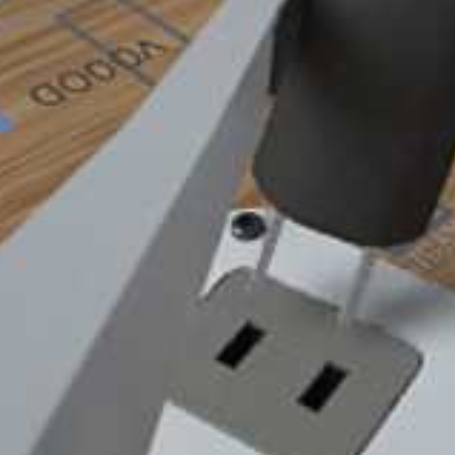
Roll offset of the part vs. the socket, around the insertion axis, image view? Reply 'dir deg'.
ccw 23
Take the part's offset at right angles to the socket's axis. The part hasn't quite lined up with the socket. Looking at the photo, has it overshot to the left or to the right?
It has overshot to the right.
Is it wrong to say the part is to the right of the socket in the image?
No
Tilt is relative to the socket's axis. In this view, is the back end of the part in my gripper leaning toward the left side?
No
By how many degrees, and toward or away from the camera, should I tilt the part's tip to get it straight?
13 degrees, away from the camera.
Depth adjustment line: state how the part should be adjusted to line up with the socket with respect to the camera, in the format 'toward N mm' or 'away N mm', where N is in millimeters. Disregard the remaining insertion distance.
toward 6.6 mm
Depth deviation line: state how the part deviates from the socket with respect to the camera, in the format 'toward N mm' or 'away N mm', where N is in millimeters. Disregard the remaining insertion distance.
away 6.6 mm
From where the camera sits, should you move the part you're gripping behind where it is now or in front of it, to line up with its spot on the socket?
In front
